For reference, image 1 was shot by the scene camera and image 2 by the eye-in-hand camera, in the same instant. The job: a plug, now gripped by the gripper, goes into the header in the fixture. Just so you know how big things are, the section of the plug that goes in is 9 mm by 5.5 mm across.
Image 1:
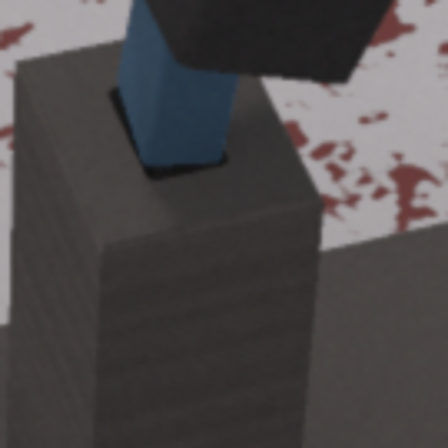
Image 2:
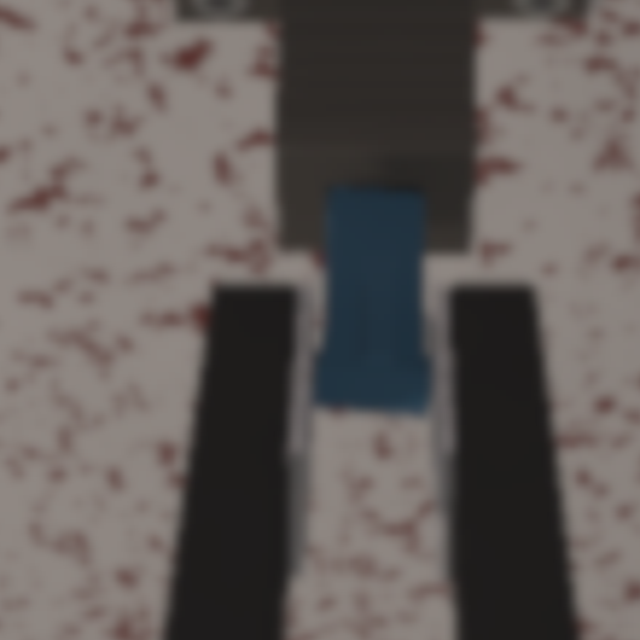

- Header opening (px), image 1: (167, 126)
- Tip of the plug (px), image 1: (168, 121)
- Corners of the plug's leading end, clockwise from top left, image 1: (114, 78), (193, 75), (222, 165), (142, 169)
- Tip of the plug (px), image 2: (375, 209)
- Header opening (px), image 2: (374, 205)
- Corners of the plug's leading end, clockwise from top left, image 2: (331, 183), (426, 192), (418, 234), (324, 225)
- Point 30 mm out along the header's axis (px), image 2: (371, 467)
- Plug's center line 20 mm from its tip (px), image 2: (372, 363)
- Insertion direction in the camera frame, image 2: [0.06, -0.81, 0.58]
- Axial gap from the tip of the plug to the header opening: 0.5 mm
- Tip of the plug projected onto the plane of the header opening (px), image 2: (375, 205)
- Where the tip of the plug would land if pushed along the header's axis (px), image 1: (167, 127)
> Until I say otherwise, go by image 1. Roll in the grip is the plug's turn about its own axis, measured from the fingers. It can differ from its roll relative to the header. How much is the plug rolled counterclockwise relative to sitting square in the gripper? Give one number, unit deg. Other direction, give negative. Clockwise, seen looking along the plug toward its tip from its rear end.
-6.5
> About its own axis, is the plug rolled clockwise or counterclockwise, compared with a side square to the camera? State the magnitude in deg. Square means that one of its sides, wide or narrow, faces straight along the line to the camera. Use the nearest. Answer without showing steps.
Counterclockwise, 20.0°
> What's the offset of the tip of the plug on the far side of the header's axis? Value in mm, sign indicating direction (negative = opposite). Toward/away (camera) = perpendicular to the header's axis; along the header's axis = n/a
0.0
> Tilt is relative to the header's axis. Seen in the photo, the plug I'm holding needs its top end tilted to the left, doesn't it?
Yes
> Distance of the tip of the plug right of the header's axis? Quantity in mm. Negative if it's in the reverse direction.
0.0
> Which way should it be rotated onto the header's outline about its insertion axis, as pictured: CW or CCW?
CCW
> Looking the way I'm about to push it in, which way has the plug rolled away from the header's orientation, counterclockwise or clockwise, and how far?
Clockwise, 6.5°.
